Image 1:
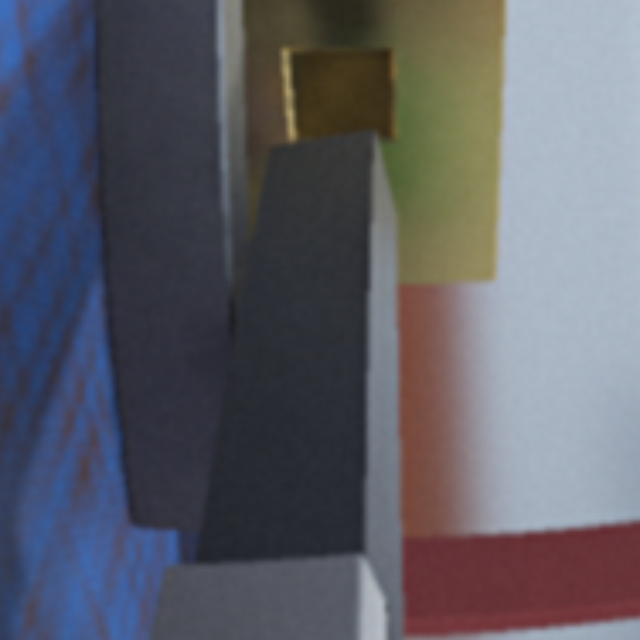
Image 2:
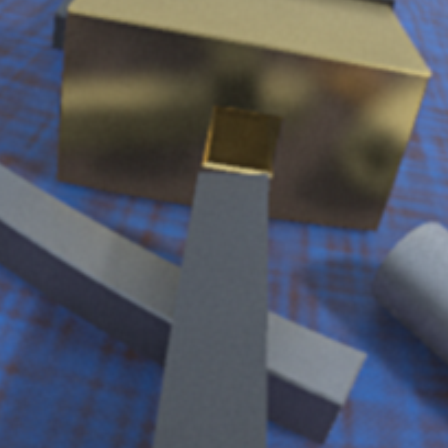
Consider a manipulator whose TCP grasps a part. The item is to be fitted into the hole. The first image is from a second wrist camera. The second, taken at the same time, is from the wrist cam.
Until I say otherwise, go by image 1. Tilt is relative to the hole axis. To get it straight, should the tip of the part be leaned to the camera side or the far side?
Lean it 1.8° to the camera side.
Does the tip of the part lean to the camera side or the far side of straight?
It leans to the far side, by 1.8°.
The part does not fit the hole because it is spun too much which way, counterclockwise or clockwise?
counterclockwise
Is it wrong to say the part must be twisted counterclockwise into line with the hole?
Yes
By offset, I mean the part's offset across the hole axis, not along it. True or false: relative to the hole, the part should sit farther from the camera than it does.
True
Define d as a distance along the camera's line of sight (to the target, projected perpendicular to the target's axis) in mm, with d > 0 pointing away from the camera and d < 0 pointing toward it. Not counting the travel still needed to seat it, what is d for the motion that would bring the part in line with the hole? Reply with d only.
2.2
